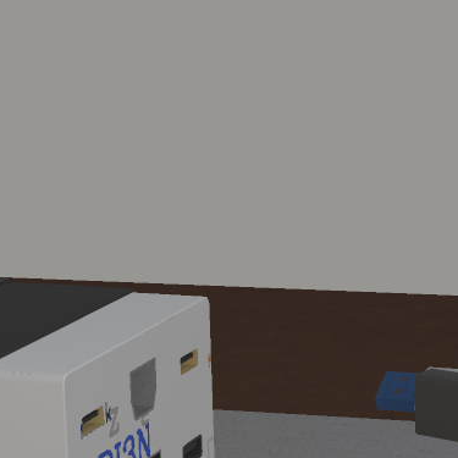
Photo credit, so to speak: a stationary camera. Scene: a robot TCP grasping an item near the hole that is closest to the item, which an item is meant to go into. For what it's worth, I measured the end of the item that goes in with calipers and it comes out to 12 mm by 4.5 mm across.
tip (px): (381,390)
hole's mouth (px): (189,361)
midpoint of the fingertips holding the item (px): (450,389)
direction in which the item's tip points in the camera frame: [-0.94, -0.05, 0.34]
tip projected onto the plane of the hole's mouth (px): (191,376)

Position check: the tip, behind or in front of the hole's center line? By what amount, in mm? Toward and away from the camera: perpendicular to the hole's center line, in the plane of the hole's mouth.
behind, 2.3 mm

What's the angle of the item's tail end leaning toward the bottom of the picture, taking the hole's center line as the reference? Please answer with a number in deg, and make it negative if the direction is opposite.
0

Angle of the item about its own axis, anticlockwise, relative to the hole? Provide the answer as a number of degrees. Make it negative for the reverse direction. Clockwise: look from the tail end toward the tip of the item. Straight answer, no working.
24

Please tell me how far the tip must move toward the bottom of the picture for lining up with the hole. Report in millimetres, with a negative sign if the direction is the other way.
-4.2

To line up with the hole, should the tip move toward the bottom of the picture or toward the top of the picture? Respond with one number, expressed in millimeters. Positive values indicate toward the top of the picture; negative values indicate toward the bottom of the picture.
4.2
